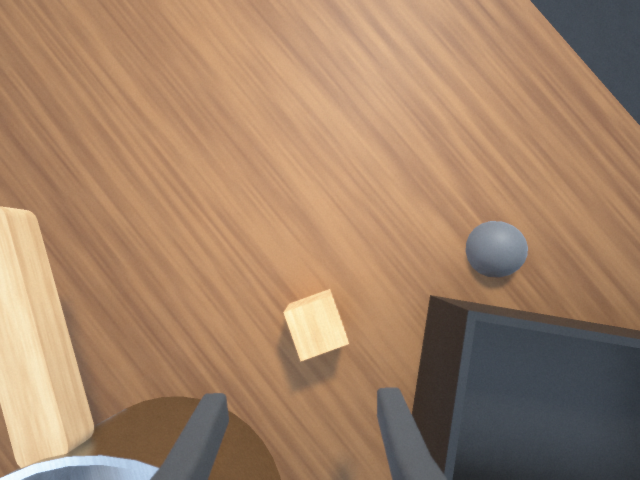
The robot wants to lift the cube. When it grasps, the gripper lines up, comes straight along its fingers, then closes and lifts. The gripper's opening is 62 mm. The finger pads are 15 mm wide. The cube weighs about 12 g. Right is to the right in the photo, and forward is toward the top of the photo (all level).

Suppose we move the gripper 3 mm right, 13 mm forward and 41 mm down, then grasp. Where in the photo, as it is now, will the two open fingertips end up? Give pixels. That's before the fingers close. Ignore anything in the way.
(255, 347) and (368, 343)

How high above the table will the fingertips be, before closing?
20 mm

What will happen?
It's held firmly, and lifts cleanly.
